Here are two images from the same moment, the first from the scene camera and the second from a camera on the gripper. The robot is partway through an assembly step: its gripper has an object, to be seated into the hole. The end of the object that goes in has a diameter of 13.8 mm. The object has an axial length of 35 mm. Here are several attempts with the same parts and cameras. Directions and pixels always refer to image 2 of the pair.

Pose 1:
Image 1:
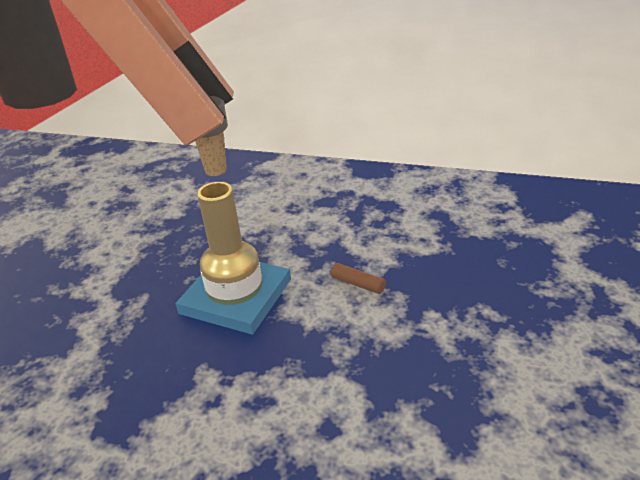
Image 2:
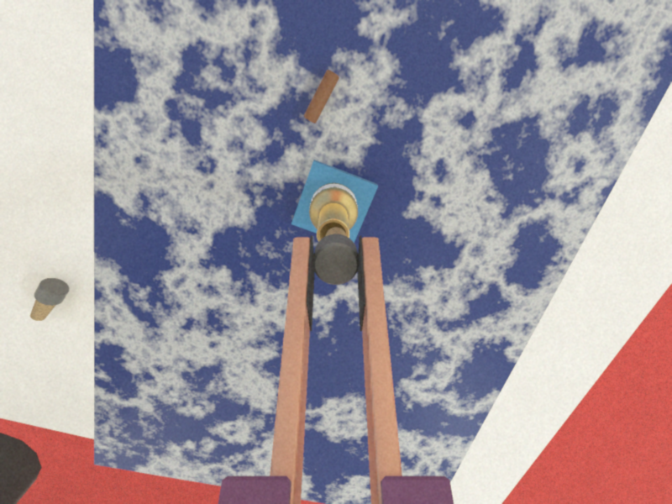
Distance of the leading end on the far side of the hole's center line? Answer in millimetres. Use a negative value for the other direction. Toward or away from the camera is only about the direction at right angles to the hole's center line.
-3.2
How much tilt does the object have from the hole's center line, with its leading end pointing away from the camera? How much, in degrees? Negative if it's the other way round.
0.0
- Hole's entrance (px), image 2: (333, 234)

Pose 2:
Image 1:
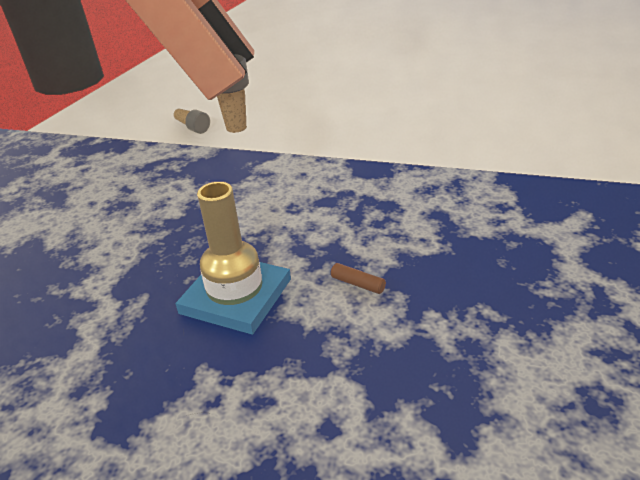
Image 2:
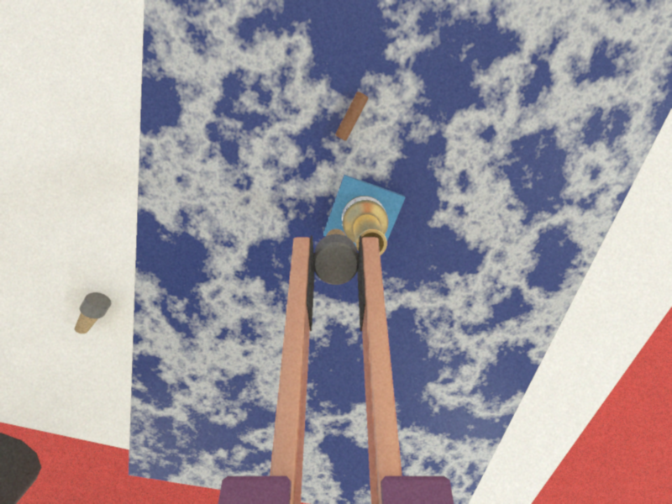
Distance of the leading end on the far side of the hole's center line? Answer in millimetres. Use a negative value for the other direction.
-14.5
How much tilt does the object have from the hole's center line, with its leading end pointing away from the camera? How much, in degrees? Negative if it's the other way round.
0.0
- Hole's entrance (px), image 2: (371, 244)

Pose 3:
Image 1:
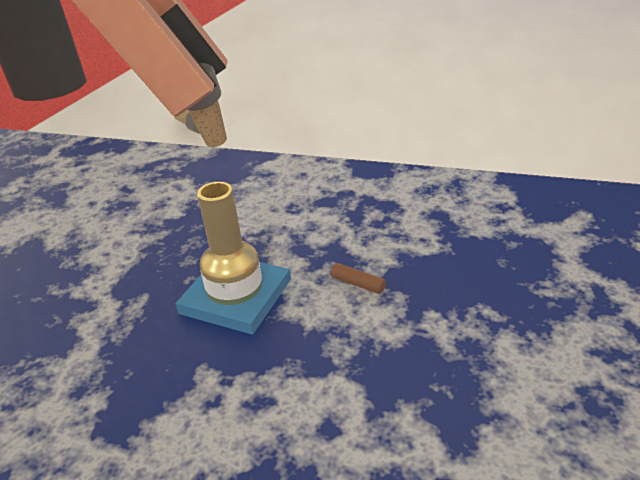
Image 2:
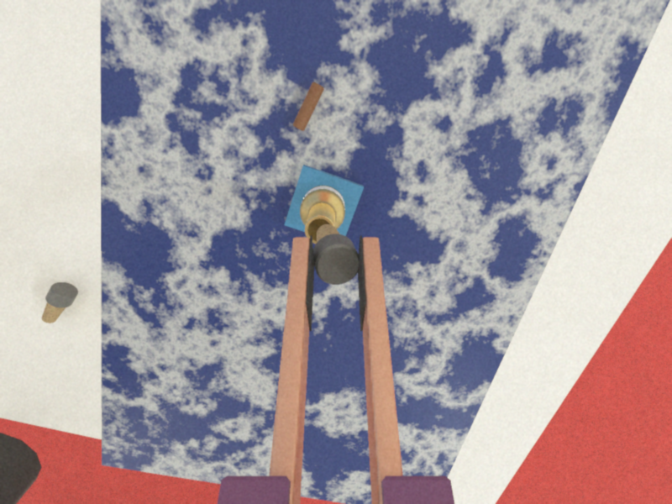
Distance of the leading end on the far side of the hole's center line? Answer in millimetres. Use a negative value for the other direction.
-7.9
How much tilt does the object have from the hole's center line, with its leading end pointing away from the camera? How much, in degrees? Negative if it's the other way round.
-4.6
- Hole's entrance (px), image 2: (319, 230)

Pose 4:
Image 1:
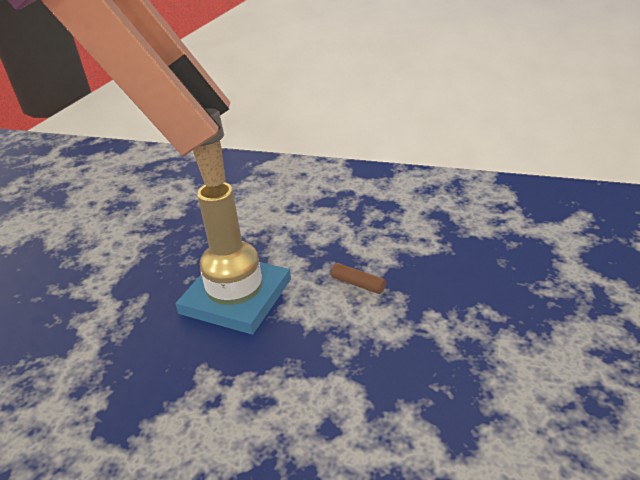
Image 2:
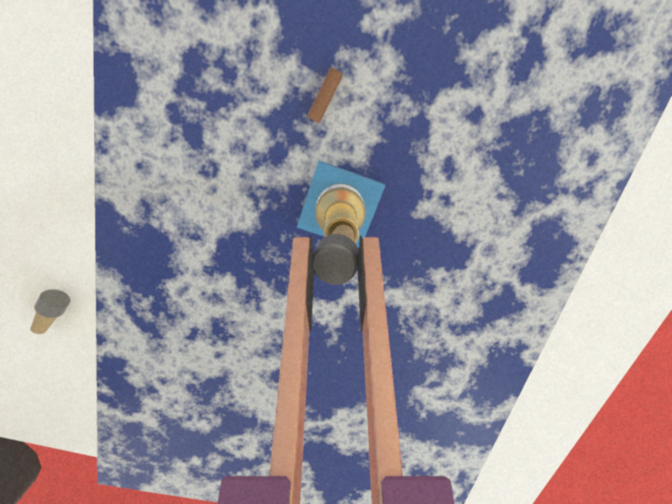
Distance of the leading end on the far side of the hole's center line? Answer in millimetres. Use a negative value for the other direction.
-1.4
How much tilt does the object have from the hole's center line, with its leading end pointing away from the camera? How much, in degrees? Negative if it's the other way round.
-4.3
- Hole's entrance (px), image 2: (341, 234)
